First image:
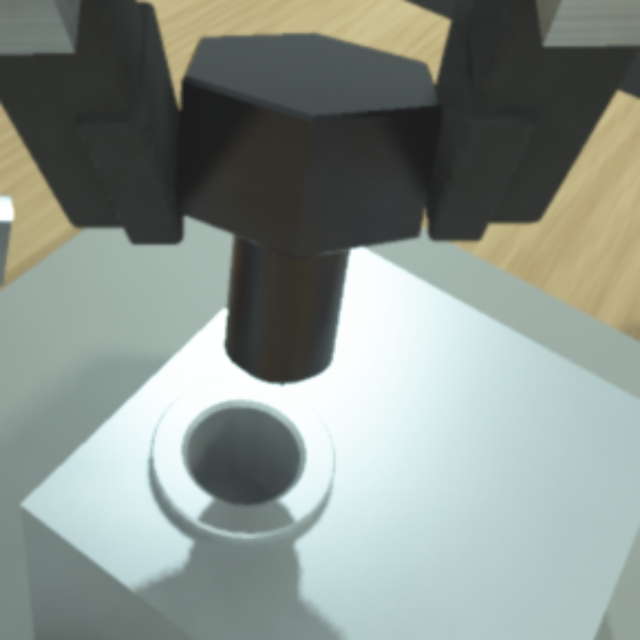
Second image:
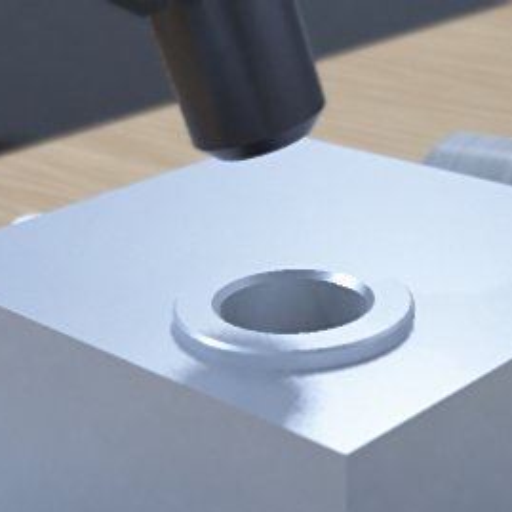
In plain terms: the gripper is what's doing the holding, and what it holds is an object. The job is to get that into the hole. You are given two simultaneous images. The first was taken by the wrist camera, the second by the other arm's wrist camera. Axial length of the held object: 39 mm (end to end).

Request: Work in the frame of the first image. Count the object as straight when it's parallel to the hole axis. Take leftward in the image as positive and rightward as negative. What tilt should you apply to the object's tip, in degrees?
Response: 3.4°
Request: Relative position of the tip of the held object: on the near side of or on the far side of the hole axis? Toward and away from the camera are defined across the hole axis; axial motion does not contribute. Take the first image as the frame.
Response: far side
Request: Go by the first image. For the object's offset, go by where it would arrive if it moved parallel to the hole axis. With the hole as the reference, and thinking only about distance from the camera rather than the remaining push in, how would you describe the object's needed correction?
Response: Closer to the camera
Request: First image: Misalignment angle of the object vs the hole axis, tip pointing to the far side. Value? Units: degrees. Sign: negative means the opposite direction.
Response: -15.1
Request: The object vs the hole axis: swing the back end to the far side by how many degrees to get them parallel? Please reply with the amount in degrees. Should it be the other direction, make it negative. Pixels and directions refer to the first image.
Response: -15.1
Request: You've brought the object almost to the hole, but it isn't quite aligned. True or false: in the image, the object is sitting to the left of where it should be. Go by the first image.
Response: False
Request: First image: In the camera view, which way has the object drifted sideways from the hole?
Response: To the right
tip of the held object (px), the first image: (277, 361)
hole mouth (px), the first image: (244, 450)
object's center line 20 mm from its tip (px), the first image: (294, 221)
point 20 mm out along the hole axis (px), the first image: (261, 356)
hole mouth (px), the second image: (293, 299)
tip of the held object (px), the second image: (265, 141)
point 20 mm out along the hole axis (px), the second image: (286, 109)
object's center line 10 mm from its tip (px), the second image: (233, 43)
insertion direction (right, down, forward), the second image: [0.03, 0.87, 0.49]
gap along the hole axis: 0.0160 m
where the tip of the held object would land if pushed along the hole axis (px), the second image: (271, 290)
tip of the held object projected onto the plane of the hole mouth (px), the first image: (262, 434)
